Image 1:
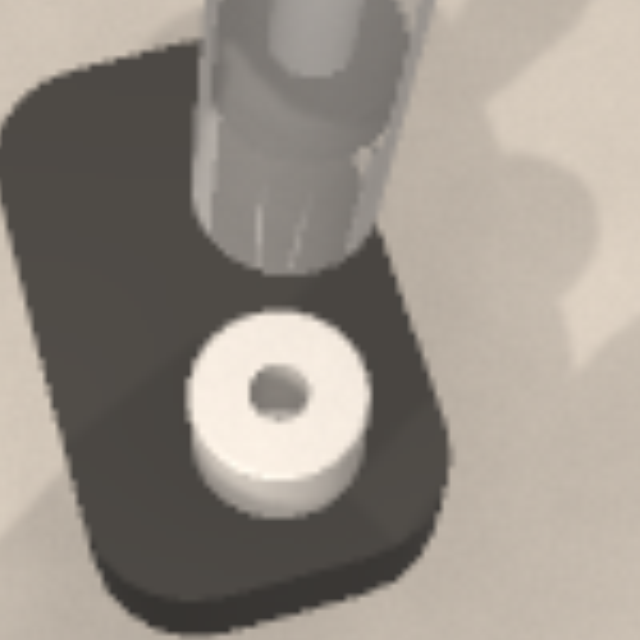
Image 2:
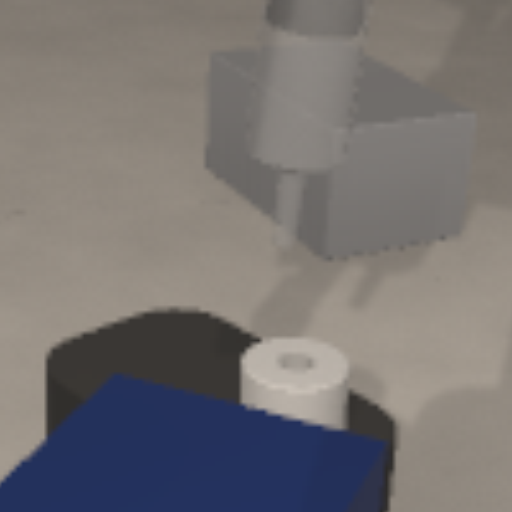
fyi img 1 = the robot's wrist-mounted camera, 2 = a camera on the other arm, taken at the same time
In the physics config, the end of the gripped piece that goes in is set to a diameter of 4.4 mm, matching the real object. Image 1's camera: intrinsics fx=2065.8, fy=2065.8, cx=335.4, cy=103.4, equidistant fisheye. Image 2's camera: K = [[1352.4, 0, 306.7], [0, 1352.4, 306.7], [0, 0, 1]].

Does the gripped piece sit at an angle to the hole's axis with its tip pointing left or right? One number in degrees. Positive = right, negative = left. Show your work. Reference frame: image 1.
Tip at (275, 257)
30 mm back along its center line: (299, 110)
If it were straight, that would be at (278, 95)
The difference has a component of 21.4 px right
At about 13.12 px/mm, that's 21.4 / 13.12 = 1.6 mm
Its top leans asin(1.6 / 30) = 3° that way, so its tip points left
Answer: -3
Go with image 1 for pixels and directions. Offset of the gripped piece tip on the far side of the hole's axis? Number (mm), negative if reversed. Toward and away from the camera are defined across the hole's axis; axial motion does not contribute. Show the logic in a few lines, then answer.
Image 1: tip at (275, 257), hole at (279, 392)
Image 2: tip at (283, 242), hole at (296, 361)
Let g be the gap along the axis, d the offset away from image 1's camera, and s the offset to the right in image 1
s ≈ -0.7 mm
In image 1 it looks 12.0 mm out along the axis: 0.35 g + 0.94 d = 12.0
In image 2 it looks 18.7 mm out along the axis: 0.87 g + 0.43 d + 0.23 s = 18.7
Solving: g = 18.8 mm, d = 5.8 mm
Answer: 5.8
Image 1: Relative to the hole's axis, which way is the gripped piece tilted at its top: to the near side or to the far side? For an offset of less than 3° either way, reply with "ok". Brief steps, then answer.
Tip at (275, 257)
30 mm back along its center line: (299, 110)
If it were straight, that would be at (278, 95)
The difference has a component of 14.2 px to the near side
At about 11.5 px/mm, that's 14.2 / 11.5 = 1.2 mm
Its top leans asin(1.2 / 30) = 2° that way, so its tip points to the far side
Answer: ok
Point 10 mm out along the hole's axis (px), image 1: (280, 353)
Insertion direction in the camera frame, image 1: [-0.04, 0.48, 0.88]
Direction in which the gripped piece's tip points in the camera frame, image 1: [-0.09, 0.44, 0.89]
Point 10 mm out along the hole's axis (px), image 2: (300, 306)
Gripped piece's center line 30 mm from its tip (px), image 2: (308, 60)
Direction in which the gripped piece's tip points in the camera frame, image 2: [-0.13, 0.88, 0.46]
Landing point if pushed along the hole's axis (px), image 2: (276, 346)
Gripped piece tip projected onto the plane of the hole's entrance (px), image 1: (273, 337)
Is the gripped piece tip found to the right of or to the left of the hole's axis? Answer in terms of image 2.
Left
